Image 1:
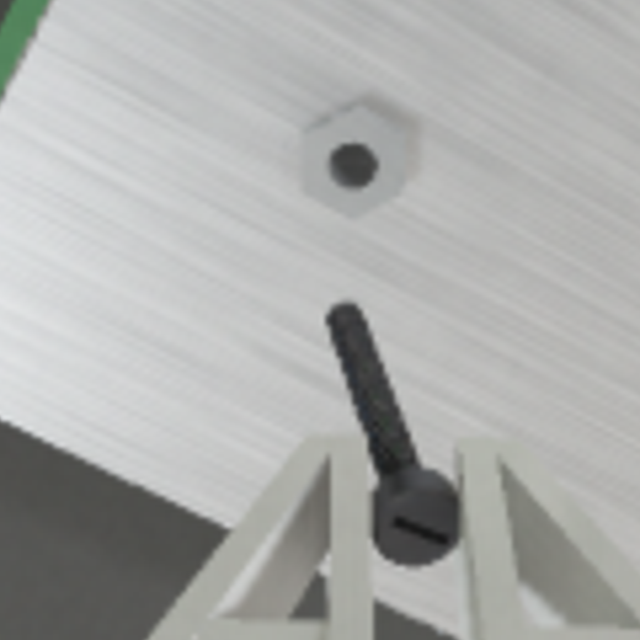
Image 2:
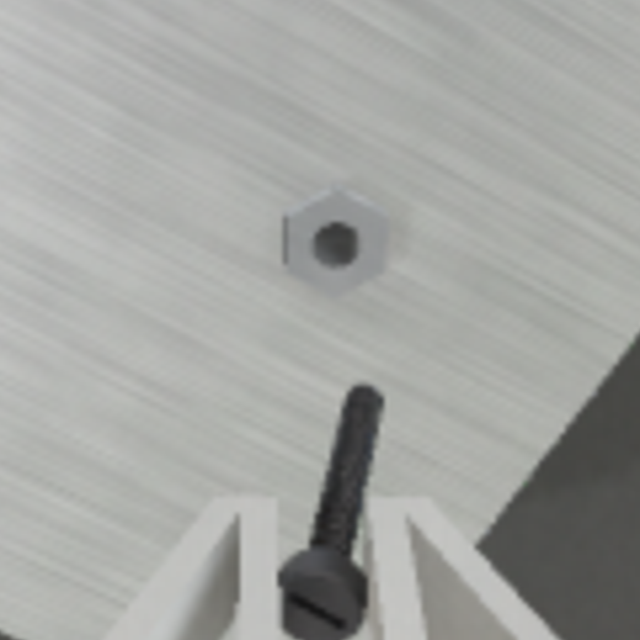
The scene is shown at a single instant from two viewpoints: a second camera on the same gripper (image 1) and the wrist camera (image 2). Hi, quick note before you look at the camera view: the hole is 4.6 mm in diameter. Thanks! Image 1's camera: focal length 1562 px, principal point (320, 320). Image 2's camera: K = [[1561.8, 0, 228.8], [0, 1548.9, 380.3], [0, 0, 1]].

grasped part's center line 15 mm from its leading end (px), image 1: (382, 423)
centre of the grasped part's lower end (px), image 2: (364, 399)
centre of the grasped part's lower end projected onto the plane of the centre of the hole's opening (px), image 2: (344, 245)
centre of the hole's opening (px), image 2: (336, 245)
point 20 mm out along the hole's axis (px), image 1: (353, 261)
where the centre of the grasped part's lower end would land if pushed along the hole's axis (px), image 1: (344, 165)
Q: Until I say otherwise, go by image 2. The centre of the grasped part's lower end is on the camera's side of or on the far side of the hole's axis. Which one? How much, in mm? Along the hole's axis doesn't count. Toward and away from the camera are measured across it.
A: 0 mm
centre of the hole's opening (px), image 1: (352, 166)
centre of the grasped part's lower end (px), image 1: (344, 317)
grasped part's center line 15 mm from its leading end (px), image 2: (341, 504)
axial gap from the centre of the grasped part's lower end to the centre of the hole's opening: 30 mm
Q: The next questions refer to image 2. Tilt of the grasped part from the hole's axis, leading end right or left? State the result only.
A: right
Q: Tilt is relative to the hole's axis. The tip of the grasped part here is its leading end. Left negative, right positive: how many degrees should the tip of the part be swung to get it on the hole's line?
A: -9.4°
